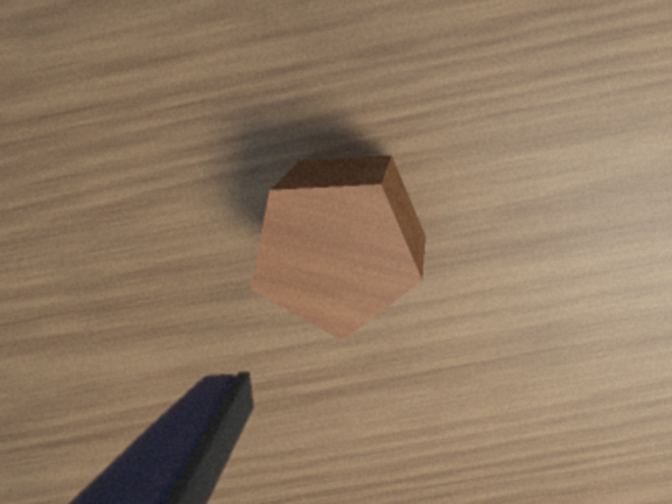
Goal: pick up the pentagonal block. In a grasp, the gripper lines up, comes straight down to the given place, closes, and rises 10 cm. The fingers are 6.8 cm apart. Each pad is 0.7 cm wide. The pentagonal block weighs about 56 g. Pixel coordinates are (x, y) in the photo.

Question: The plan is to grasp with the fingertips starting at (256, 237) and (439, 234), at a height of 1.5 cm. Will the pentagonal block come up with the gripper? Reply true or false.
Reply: true
